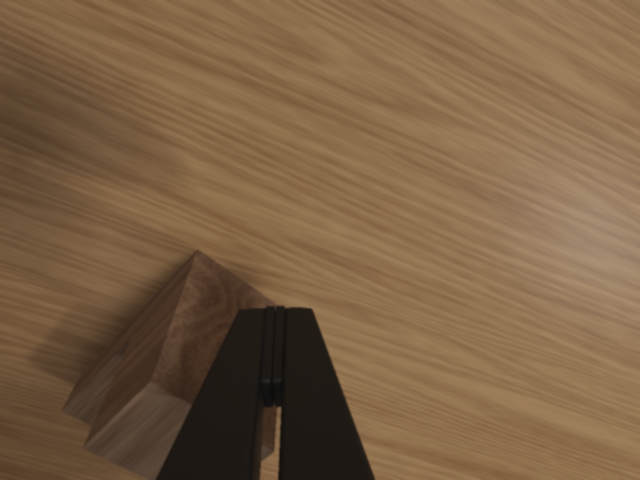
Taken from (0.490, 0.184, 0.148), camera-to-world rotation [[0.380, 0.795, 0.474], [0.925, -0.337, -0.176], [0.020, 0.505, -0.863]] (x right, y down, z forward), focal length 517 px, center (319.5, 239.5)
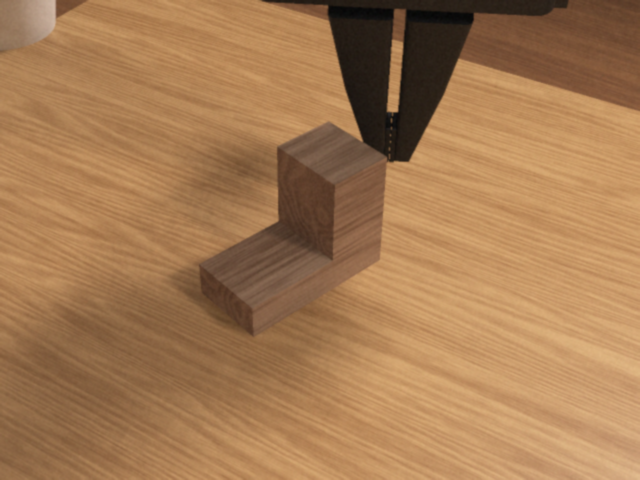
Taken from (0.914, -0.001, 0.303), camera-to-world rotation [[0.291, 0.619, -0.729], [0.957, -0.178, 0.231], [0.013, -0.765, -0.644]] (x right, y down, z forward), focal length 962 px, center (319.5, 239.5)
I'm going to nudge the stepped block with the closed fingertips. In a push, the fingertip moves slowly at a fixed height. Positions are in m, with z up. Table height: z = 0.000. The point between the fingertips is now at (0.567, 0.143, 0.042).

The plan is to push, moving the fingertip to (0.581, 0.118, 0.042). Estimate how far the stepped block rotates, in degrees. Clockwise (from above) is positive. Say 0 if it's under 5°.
0

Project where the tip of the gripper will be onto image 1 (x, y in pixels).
(217, 383)

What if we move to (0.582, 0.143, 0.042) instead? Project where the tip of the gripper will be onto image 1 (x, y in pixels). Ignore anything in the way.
(299, 358)

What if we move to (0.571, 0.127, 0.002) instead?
(244, 269)

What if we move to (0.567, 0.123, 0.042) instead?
(207, 342)

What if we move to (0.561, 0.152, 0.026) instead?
(301, 257)
